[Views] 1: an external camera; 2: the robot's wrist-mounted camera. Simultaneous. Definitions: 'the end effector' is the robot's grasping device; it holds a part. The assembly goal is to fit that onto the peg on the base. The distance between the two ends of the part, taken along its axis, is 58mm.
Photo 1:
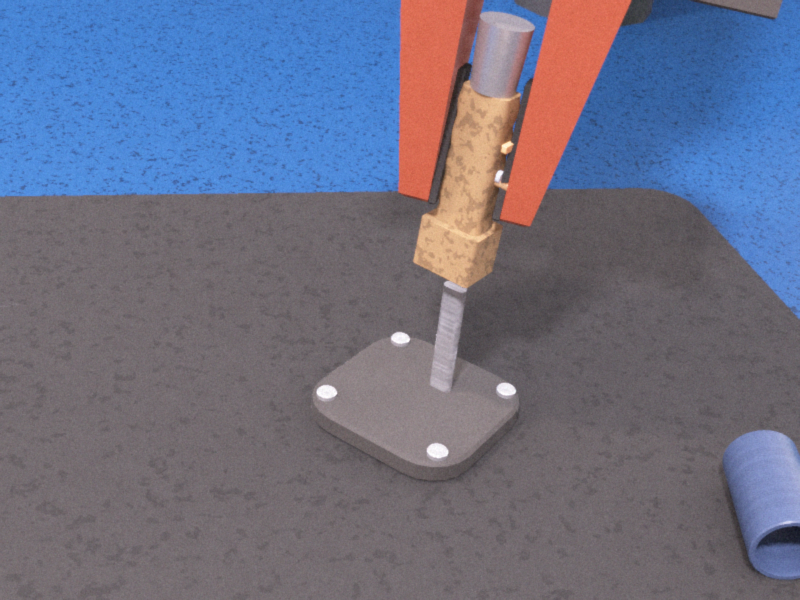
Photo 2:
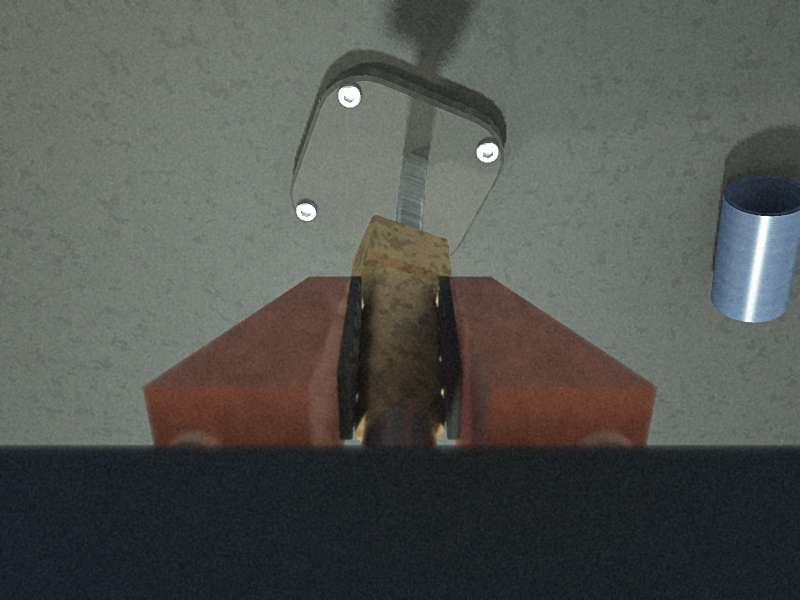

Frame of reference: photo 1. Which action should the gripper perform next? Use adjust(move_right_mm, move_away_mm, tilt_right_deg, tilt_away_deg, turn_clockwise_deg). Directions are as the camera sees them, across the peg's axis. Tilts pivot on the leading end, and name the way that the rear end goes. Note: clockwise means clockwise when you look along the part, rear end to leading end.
adjust(1.3, 0.4, -4, -1, 0)
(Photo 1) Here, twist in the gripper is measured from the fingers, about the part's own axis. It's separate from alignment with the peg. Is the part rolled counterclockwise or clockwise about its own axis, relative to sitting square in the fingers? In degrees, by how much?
clockwise, 22°
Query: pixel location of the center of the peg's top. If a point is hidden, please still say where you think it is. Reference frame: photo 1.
(455, 286)
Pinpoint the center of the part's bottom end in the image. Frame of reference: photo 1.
(452, 267)
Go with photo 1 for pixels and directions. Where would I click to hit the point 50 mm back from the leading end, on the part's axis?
(499, 57)
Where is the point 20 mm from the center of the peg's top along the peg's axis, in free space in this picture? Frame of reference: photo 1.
(467, 209)
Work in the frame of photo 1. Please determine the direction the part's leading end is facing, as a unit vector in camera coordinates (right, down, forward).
[-0.16, 0.83, 0.53]
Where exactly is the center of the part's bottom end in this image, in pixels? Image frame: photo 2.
(399, 252)
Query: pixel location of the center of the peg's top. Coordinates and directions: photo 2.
(408, 233)
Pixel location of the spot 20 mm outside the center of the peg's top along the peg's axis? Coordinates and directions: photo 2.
(401, 300)
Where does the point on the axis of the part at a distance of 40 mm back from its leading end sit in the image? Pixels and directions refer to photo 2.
(399, 414)
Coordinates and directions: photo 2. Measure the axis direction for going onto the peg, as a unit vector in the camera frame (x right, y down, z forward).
[0.06, -0.63, 0.78]
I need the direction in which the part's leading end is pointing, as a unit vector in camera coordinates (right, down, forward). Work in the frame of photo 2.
[0.00, -0.62, 0.79]
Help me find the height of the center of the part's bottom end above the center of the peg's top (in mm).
5.3 mm
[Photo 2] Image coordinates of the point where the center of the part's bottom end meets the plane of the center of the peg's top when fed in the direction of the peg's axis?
(401, 235)
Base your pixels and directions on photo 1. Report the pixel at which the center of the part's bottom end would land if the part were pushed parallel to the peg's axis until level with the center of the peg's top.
(449, 286)
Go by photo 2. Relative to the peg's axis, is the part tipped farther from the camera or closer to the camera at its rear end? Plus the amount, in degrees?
closer, 1°
